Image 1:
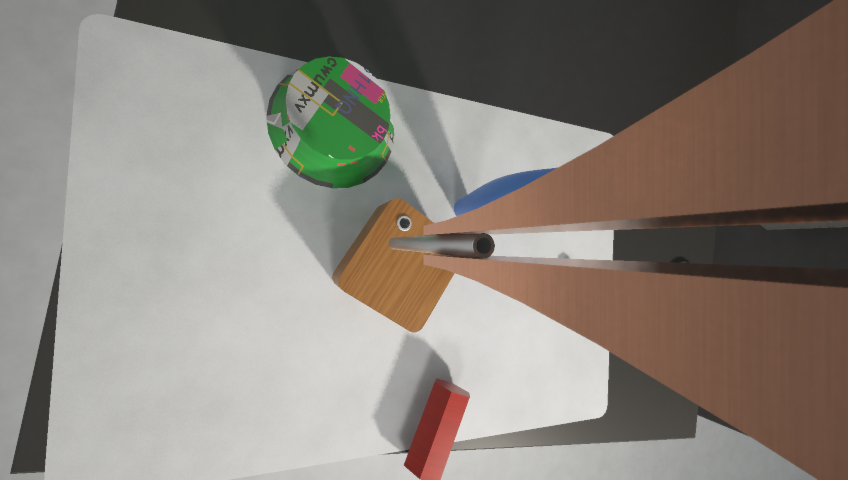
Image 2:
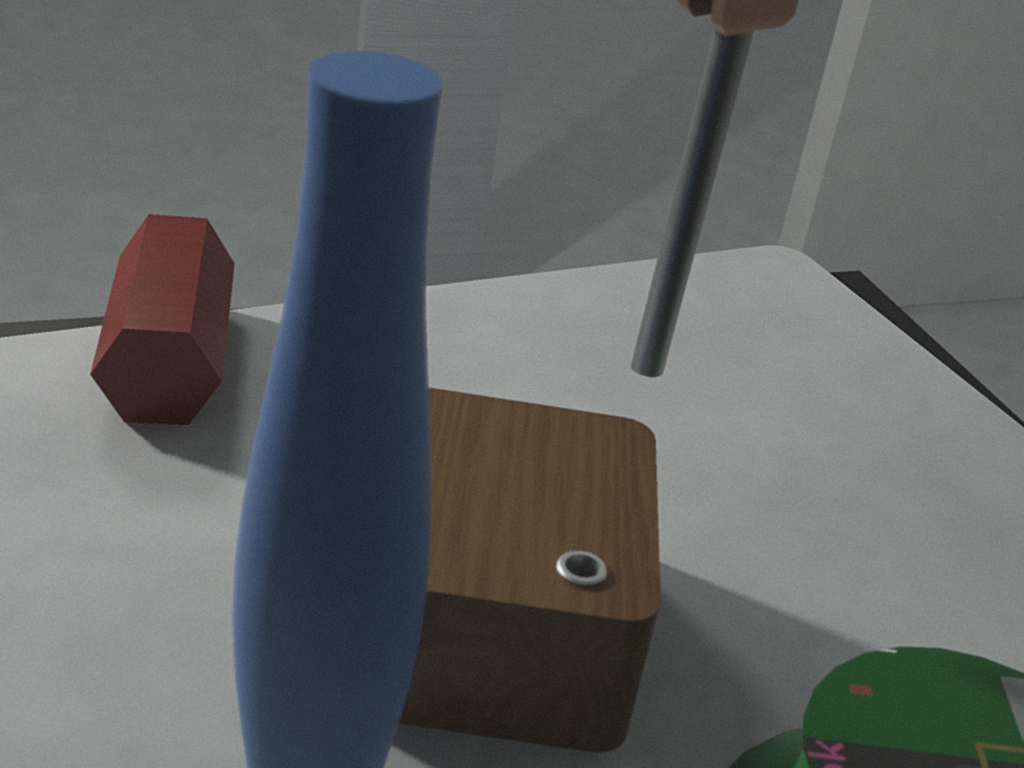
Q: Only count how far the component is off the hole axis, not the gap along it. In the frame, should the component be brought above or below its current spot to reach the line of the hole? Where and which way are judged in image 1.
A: Above
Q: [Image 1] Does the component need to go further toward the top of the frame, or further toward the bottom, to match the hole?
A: Further toward the top
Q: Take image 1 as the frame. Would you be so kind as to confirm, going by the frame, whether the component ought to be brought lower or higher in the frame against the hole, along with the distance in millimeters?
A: Higher, 10.5 mm
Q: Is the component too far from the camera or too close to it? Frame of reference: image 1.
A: Too close to the camera, by 17.9 mm.
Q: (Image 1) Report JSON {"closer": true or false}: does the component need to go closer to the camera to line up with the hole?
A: {"closer": false}
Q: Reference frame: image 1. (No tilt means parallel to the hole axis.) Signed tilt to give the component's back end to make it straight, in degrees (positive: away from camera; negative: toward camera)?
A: +3.3°
